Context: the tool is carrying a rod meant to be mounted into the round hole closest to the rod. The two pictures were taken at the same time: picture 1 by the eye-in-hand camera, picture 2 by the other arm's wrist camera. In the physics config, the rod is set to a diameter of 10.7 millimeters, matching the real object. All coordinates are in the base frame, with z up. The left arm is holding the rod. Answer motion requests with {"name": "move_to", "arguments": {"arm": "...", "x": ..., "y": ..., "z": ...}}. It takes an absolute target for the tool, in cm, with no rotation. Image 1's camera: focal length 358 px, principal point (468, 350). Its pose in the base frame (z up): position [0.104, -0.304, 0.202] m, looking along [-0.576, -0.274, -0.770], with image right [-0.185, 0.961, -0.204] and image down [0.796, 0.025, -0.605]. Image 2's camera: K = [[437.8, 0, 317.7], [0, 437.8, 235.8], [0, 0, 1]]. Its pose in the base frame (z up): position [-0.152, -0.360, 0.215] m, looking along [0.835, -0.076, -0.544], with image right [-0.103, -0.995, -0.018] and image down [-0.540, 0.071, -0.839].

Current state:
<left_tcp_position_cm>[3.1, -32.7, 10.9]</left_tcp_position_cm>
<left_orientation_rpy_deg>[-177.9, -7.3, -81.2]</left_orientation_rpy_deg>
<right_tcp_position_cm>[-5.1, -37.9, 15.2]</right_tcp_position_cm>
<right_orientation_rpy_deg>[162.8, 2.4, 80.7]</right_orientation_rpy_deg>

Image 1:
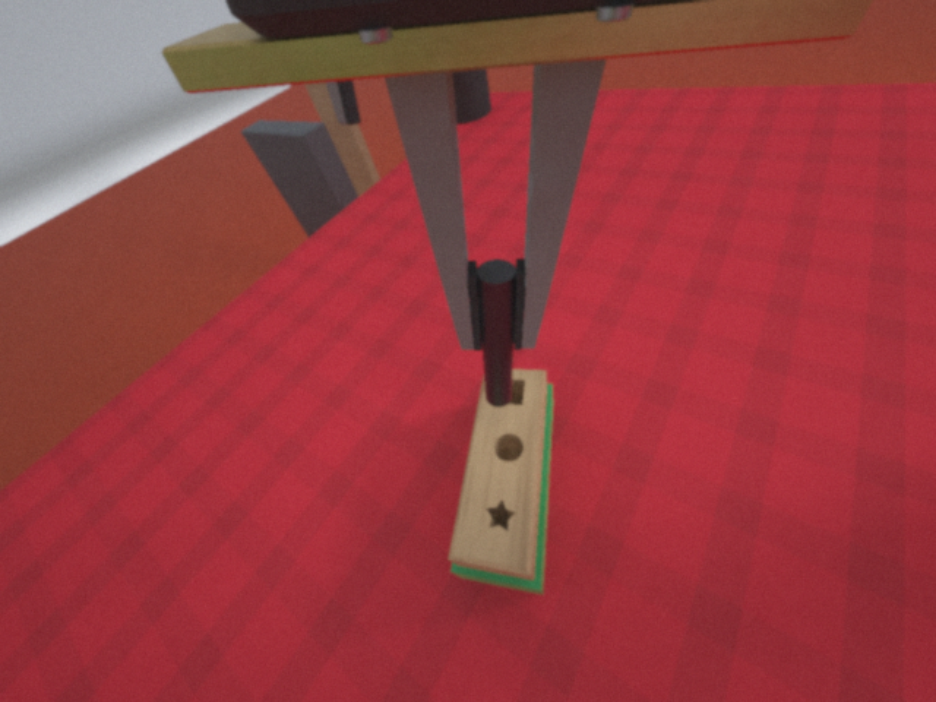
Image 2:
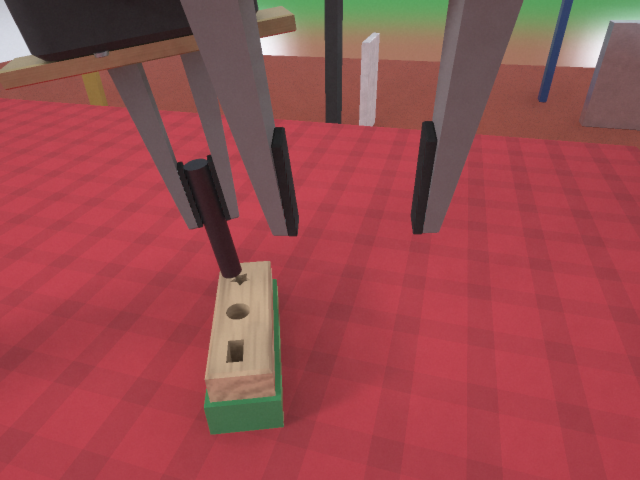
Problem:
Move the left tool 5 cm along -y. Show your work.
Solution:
Now at [3.1, -32.7, 10.9]
Move by [0.0, -5.0, 0.0]
x: 3.1 + 0.0 = 3.1
y: -32.7 - 5.0 = -37.7
z: 10.9 + 0.0 = 10.9
So: {"name": "move_to", "arguments": {"arm": "left", "x": 3.1, "y": -37.7, "z": 10.9}}
